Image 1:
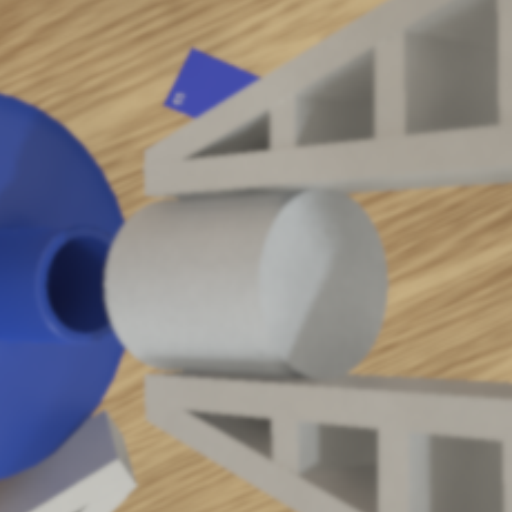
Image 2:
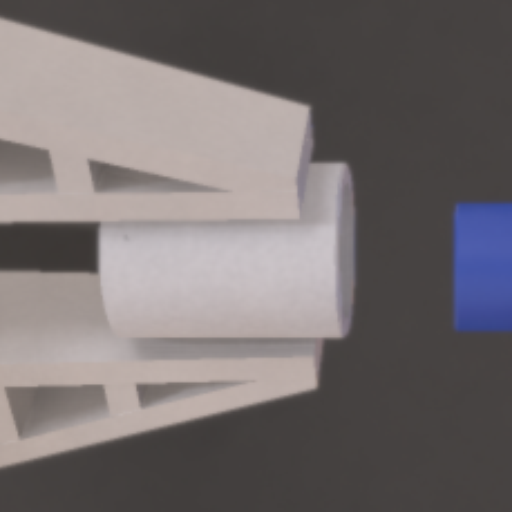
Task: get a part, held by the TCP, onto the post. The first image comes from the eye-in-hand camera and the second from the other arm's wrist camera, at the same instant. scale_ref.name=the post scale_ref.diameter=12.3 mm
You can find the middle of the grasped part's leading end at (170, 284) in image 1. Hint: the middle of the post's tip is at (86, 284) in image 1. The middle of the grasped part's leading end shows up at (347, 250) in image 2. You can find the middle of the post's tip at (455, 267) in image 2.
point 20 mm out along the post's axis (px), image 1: (219, 283)
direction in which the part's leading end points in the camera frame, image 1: [-0.71, 0.03, 0.70]
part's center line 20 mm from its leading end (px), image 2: (132, 249)
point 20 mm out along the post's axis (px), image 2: (242, 266)
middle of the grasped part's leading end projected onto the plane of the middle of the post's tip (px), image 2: (456, 251)
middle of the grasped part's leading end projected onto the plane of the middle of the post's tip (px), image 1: (104, 285)
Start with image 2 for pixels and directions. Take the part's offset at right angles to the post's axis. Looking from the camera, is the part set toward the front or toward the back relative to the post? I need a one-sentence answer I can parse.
It is set toward the back.
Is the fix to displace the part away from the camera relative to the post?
No
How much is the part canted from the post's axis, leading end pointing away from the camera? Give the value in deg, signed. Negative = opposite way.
0.0
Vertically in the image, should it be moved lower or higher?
Lower
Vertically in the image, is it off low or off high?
High
